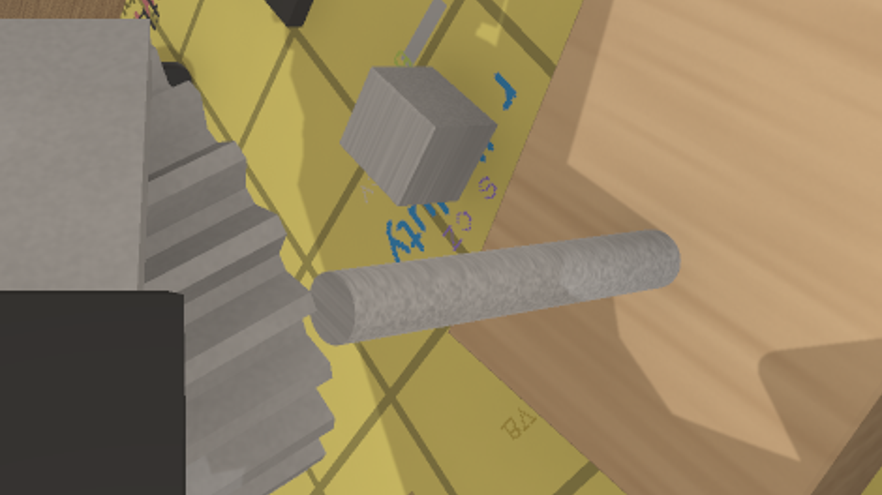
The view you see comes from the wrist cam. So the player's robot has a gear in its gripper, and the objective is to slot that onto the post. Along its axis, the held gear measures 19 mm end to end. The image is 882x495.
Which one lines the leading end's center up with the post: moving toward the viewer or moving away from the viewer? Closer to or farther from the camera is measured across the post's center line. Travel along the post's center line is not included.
away
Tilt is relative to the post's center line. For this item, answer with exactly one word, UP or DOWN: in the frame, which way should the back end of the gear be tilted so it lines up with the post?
UP
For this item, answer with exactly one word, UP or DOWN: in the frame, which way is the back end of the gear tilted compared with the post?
DOWN
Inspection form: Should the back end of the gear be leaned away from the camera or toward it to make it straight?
The back end should be leaned 9° toward the camera.
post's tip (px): (331, 308)
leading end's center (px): (179, 254)
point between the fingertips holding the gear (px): (99, 262)
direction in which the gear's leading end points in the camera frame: [0.83, -0.43, 0.35]
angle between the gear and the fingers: 56°
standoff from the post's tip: 24 mm
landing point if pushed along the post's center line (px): (343, 236)
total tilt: 21°
